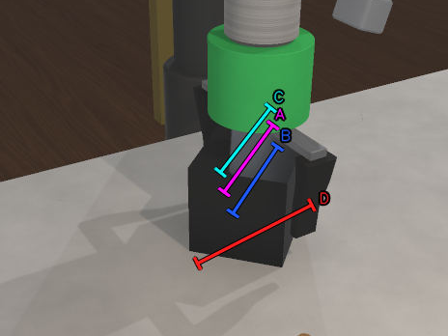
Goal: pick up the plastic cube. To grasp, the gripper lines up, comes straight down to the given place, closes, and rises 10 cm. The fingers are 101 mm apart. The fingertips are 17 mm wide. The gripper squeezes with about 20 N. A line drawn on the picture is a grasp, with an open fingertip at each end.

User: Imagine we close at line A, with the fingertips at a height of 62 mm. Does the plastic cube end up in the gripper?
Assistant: Yes.
